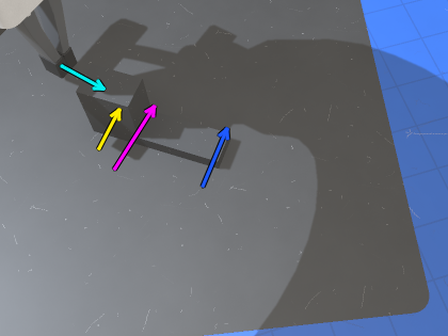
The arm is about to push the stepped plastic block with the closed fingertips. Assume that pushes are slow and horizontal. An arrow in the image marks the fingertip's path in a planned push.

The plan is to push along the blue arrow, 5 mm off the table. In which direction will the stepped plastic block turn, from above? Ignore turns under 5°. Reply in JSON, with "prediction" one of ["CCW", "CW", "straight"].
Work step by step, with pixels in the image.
The push goes from (202, 186) to (226, 129).
In the image, it goes mostly up.
The center of mass is at (134, 114). Projected to the push's height, it's at (138, 126).
The push's line passes right of the center of mass.
Pushing up, right of the center of mass, turns it counterclockwise.
Answer: {"prediction": "CCW"}
